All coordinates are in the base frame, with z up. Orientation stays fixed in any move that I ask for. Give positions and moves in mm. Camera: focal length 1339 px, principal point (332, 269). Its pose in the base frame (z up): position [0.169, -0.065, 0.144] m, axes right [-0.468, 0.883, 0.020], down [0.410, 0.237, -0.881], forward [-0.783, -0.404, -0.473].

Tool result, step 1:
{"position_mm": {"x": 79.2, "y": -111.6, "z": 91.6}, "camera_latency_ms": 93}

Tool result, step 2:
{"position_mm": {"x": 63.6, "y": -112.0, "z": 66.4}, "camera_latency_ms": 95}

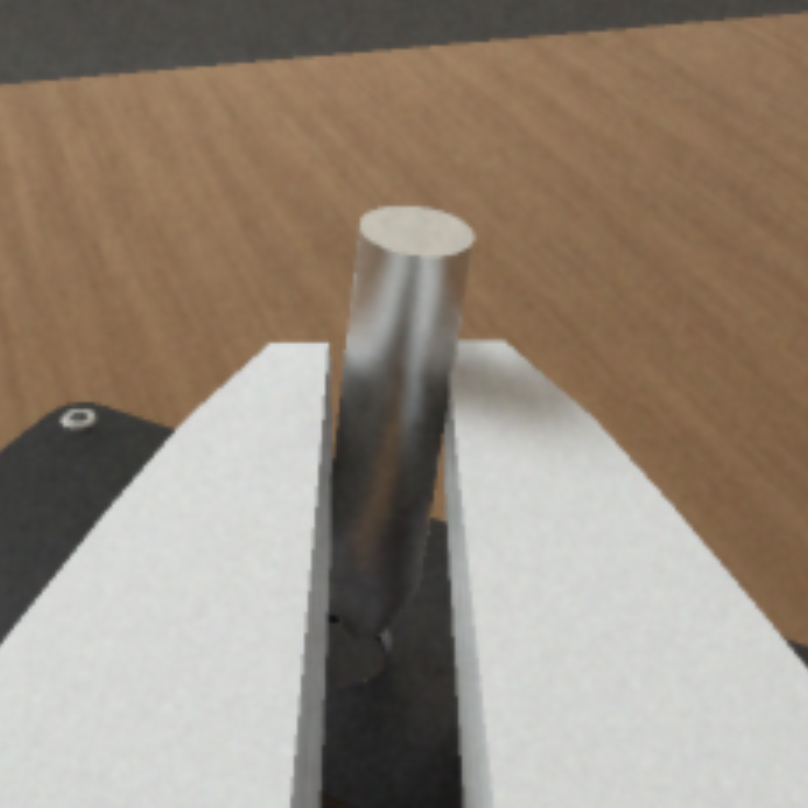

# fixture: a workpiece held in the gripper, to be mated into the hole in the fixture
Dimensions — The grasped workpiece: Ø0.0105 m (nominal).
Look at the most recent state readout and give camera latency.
95 ms
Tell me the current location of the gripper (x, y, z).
{"x": 63.6, "y": -112.0, "z": 66.4}
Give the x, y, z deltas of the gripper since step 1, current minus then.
{"x": -15.6, "y": -0.4, "z": -25.2}
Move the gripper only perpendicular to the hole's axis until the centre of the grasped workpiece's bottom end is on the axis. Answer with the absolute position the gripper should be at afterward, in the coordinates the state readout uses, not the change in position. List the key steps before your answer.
Now at {"x": 63.6, "y": -112.0, "z": 66.4}
Move by {"x": 1.6, "y": -2.7, "z": 0.0}
x: 63.6 + 1.6 = 65.2
y: -112.0 - 2.7 = -114.7
z: 66.4 + 0.0 = 66.4
=> {"x": 65.2, "y": -114.7, "z": 66.4}
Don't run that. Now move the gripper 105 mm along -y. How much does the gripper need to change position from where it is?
{"x": 0.0, "y": -105.0, "z": 0.0}
